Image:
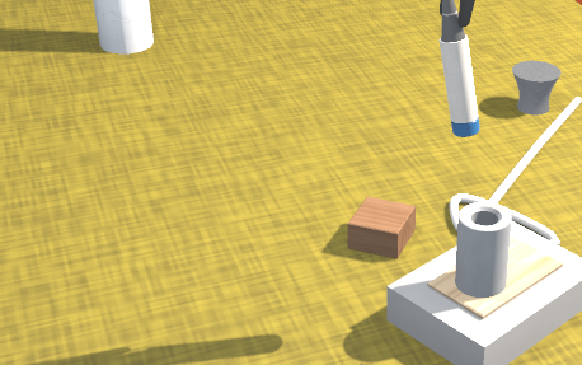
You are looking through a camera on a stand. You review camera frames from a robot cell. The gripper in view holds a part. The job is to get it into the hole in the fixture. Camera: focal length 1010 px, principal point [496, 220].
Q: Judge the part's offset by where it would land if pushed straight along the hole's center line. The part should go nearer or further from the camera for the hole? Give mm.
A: Nearer, 12.5 mm.
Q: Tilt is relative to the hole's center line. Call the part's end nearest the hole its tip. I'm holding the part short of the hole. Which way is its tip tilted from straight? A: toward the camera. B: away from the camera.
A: A
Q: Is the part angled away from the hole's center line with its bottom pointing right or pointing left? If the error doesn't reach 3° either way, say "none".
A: right
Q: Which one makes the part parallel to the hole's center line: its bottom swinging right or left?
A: left
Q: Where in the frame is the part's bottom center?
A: [466, 132]
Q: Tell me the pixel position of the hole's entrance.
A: [484, 215]
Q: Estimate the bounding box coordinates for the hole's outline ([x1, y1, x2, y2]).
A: [471, 208, 498, 223]
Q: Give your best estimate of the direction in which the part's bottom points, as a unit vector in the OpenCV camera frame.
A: [0.11, 0.87, 0.48]
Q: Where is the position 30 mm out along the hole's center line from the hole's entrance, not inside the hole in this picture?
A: [487, 169]
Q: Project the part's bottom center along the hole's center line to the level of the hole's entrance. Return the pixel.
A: [463, 202]
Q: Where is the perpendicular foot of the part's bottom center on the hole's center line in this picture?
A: [489, 144]
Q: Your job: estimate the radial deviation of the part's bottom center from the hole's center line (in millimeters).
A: 17.8
